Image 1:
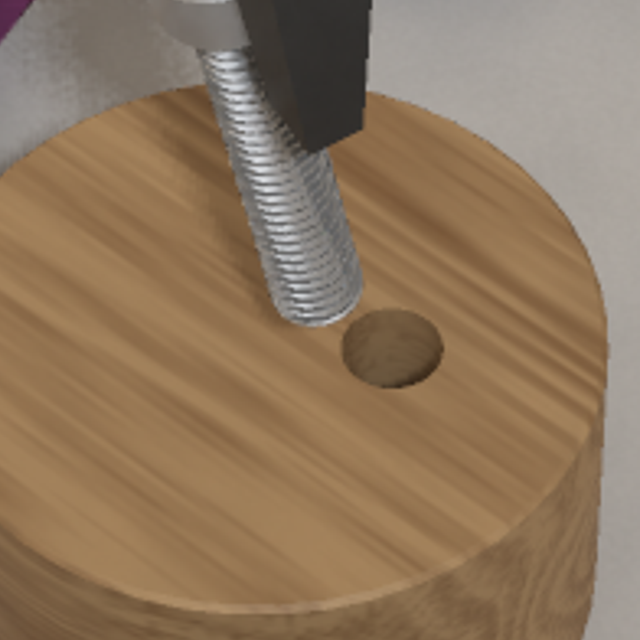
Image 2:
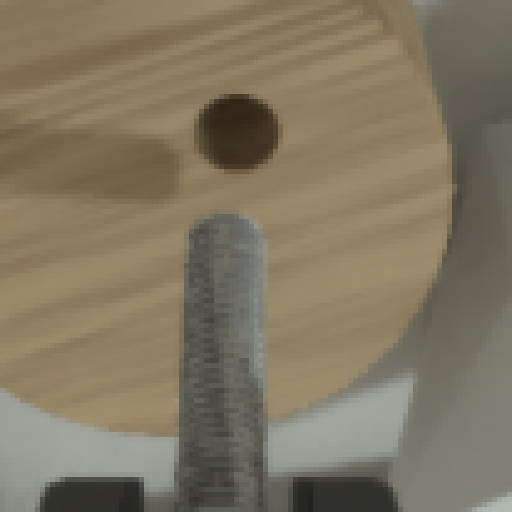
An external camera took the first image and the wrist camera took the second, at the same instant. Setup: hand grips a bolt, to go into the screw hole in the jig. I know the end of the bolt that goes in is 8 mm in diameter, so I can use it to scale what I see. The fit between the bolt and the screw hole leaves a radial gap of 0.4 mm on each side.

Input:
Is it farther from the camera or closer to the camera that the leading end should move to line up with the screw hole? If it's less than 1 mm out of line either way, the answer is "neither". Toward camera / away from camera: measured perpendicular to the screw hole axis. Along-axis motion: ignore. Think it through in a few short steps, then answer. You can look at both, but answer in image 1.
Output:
Image 1: leading end at [318, 291], screw hole at [392, 348]
Image 2: leading end at [226, 239], screw hole at [236, 133]
Let g be the gap along the axis, d the offset away from image 1's camera, and s the offset to the right in image 1
s ≈ -6.1 mm
In image 1 it looks 4.7 mm out along the axis: 0.63 g + 0.77 d + 0.01 s = 4.7
In image 2 it looks 10.2 mm out along the axis: 0.46 g - 0.45 d - 0.77 s = 10.2
Solving: g = 10.0 mm, d = -2.0 mm
Final answer: Farther
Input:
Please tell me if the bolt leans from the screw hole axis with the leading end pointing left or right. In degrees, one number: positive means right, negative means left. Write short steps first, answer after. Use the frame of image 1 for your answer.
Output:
Leading end at [318, 291]
30 mm back along its center line: [253, 66]
If it were straight, that would be at [316, 44]
The difference has a component of 62.9 px left
At about 12.77 px/mm, that's 62.9 / 12.77 = 4.9 mm
Its rear end leans asin(4.9 / 30) = 9° that way, so its leading end points right
Final answer: 9
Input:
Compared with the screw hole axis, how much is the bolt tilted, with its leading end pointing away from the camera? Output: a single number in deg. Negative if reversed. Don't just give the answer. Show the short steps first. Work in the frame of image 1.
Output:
Leading end at [318, 291]
30 mm back along its center line: [253, 66]
If it were straight, that would be at [316, 44]
The difference has a component of 18.3 px closer to the camera
At about 9.39 px/mm, that's 18.3 / 9.39 = 1.9 mm
Its rear end leans asin(1.9 / 30) = 4° that way, so its leading end points farther from the camera
Final answer: 4
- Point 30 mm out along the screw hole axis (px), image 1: [393, 110]
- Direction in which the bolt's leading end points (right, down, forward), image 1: [0.16, 0.64, 0.75]
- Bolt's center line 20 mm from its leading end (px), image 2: [222, 386]
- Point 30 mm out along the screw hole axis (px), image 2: [241, 293]
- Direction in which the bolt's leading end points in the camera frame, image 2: [0.02, -0.68, 0.73]
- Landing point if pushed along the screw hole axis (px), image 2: [225, 189]
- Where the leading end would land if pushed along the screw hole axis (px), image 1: [319, 367]
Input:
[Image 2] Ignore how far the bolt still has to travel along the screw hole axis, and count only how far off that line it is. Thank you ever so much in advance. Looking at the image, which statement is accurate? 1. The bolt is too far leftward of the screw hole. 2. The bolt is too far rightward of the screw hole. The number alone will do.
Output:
1
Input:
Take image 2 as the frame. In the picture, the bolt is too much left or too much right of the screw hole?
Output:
Too much left
